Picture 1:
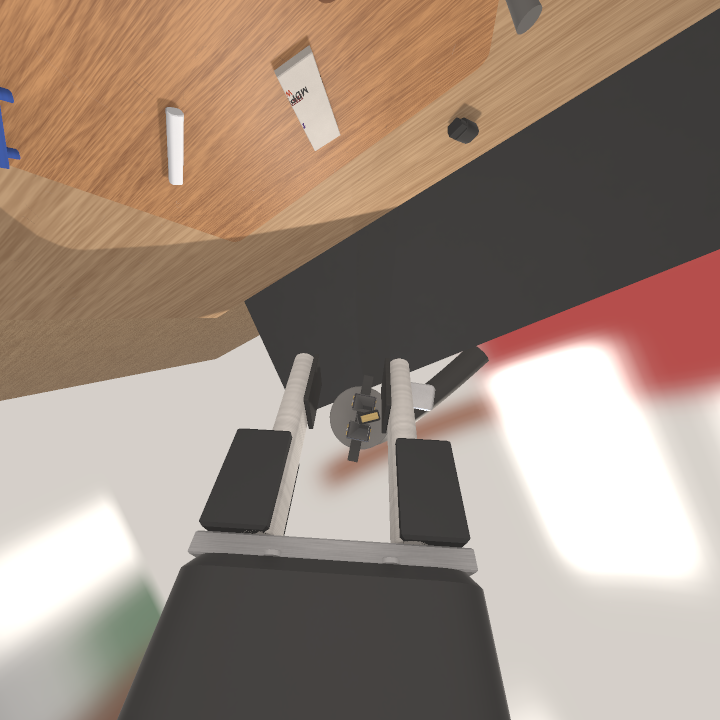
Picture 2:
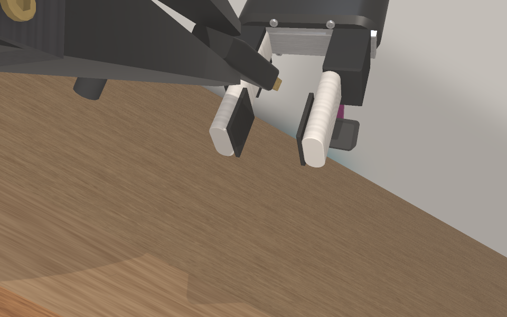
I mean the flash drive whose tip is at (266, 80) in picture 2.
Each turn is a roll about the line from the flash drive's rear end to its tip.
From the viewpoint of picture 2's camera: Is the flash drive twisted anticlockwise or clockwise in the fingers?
clockwise

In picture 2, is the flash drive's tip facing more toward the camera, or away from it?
away

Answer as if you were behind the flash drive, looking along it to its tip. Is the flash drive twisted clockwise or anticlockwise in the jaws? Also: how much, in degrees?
clockwise, 25.0 degrees

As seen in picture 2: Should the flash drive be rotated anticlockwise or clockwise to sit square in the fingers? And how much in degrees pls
anticlockwise, 25.0 degrees

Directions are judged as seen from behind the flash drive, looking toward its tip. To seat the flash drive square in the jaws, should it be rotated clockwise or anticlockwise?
anticlockwise
